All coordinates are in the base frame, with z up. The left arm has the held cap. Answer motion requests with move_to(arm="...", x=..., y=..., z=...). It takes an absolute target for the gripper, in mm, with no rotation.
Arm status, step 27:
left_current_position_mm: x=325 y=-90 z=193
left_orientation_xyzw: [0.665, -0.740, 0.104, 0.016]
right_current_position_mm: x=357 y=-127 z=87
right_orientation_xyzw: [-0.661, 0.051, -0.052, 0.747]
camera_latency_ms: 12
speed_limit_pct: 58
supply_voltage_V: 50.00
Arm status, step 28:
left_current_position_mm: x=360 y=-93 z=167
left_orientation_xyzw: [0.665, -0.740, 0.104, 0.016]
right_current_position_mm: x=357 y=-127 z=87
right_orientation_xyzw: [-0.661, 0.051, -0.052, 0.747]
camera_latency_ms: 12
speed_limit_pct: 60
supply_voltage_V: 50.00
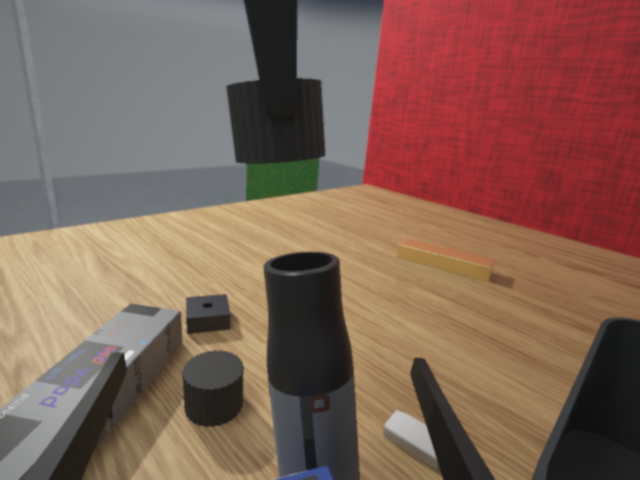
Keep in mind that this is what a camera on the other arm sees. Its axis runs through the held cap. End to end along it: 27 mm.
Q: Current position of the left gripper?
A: x=360 y=-93 z=167
